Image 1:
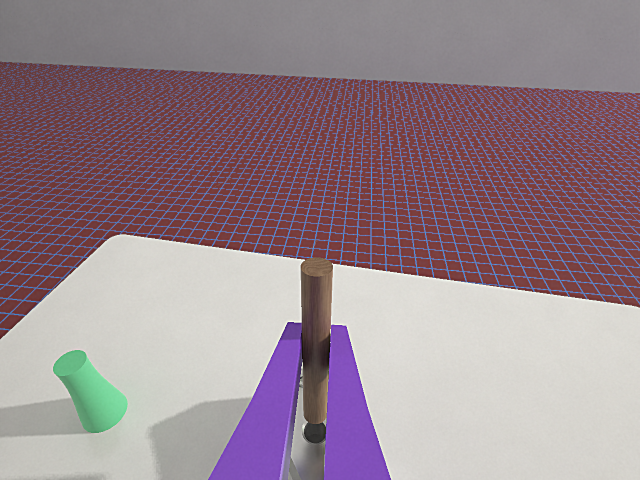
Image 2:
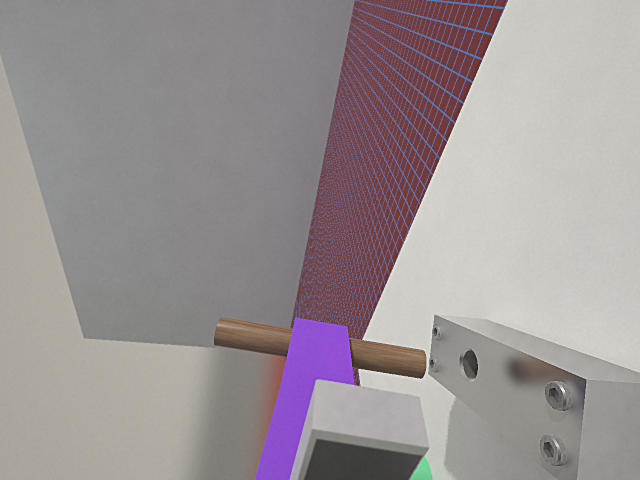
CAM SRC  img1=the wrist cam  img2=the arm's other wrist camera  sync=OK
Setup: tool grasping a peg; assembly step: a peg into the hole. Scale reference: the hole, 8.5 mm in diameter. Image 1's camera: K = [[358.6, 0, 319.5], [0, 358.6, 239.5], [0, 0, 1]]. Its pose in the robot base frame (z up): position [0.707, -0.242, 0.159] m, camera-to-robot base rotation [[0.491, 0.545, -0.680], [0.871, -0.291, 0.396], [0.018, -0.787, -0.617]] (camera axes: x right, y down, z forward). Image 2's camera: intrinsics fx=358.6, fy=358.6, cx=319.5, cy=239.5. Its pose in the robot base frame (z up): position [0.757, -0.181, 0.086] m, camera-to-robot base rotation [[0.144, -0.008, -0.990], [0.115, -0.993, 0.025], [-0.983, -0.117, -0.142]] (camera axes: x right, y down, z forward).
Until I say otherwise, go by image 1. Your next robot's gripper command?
Swing the peg's tail end 6.9° nearer to the camera, pivoting on its tip. Shift the peg 1 mm further from the camera. Then slide it straight in.
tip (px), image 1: [315, 412]
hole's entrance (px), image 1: [315, 430]
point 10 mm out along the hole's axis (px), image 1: [315, 417]
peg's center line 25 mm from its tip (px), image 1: [315, 363]
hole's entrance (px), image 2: [468, 364]
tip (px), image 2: [421, 364]
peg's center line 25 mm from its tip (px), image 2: [339, 350]
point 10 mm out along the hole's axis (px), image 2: [437, 362]
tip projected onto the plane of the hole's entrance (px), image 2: [469, 367]
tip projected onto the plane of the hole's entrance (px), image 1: [314, 433]
